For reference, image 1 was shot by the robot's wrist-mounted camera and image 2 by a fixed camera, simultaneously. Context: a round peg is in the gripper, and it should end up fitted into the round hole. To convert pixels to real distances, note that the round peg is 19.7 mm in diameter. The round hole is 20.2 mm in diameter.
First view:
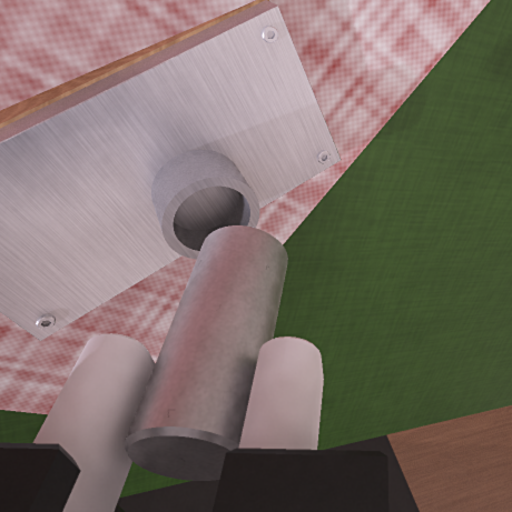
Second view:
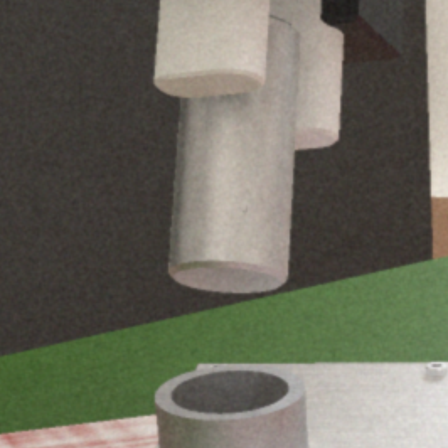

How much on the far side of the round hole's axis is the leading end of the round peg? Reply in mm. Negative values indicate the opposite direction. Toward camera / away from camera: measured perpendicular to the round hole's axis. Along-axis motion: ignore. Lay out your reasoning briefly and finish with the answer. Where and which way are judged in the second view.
The second view: tip at x=227, y=280, round hole at x=229, y=391
The first view: tip at x=246, y=253, round hole at x=213, y=219
Let g be the gap along the axis, d the offset away from the second view's camera, and s the offset to the right in the second view
s ≈ 1.0 mm
In the second view it looks 18.2 mm out along the axis: 0.93 g + 0.36 d = 18.2
In the first view it looks 3.3 mm across the axis (right is positive): -0.95 d - 0.31 s = 3.3
Solving: g = 21.0 mm, d = -3.8 mm
Final answer: -3.8

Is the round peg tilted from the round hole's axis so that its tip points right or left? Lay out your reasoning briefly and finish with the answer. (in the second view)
Tip at x=227, y=280
30 mm back along its center line: x=238, y=107
If it were straight, that would be at x=214, y=102
The difference has a component of 24.2 px right
At about 6.07 px/mm, that's 24.2 / 6.07 = 4.0 mm
Its tail end leans asin(4.0 / 30) = 8° that way, so its tip points left
Final answer: left

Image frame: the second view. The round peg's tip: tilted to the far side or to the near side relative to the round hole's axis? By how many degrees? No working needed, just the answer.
31° to the near side

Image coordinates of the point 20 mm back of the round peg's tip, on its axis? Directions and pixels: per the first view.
x=224, y=328

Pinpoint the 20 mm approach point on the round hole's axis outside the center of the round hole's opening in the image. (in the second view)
x=221, y=279

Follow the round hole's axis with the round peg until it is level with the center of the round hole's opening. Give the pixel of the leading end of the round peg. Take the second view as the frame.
x=236, y=399

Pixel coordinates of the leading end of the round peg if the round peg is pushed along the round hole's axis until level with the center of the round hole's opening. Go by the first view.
x=222, y=208
